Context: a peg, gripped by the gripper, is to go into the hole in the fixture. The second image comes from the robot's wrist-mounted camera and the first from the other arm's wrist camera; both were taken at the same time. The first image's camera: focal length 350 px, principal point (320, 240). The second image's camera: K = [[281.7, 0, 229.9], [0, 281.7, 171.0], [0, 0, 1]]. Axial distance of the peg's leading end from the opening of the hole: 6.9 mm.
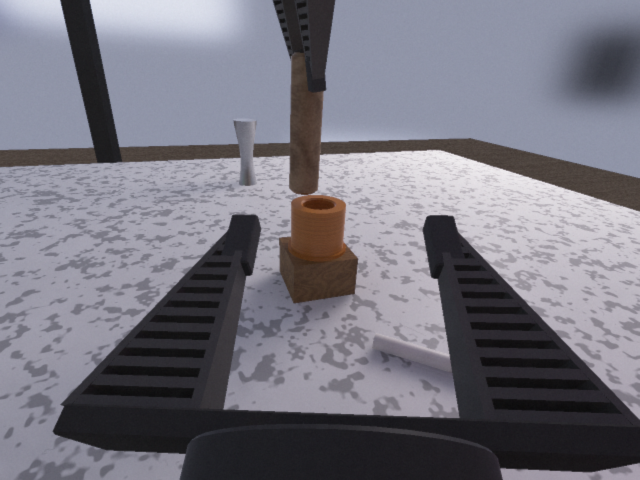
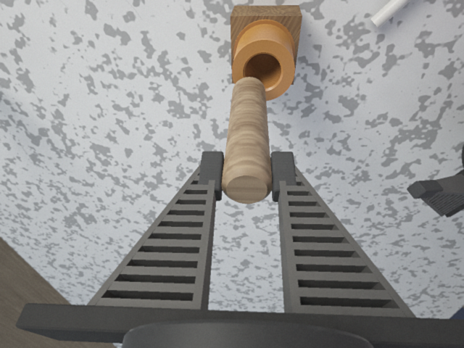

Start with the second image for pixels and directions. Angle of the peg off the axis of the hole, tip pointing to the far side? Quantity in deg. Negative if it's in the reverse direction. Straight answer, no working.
0

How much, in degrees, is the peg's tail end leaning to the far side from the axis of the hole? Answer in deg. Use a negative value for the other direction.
0

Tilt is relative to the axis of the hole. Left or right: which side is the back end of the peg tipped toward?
Right

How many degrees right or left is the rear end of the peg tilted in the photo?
3° right.

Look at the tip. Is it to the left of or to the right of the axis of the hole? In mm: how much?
7.2 mm left

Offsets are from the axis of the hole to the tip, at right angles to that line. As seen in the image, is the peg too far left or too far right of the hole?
Too far left

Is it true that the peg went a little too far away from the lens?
Yes

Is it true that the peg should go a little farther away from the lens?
No

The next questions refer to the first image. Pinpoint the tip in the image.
(303, 190)

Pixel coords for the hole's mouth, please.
(318, 203)

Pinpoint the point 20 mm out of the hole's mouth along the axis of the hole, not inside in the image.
(319, 174)

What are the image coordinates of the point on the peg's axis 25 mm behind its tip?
(304, 153)

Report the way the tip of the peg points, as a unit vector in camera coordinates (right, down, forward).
[-0.06, 0.88, 0.47]

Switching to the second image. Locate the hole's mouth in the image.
(262, 72)

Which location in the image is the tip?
(248, 91)

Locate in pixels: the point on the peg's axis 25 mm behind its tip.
(248, 113)

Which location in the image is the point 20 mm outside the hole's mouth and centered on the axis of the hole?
(262, 88)

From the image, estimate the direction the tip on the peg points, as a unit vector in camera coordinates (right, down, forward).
[0.06, -0.67, 0.74]

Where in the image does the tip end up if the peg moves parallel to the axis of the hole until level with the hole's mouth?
(249, 86)

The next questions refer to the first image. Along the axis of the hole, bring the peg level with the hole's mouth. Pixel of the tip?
(303, 200)

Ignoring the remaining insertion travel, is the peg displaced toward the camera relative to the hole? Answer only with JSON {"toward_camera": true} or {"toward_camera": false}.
{"toward_camera": false}

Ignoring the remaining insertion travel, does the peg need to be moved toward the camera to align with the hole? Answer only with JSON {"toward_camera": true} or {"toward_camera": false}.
{"toward_camera": true}
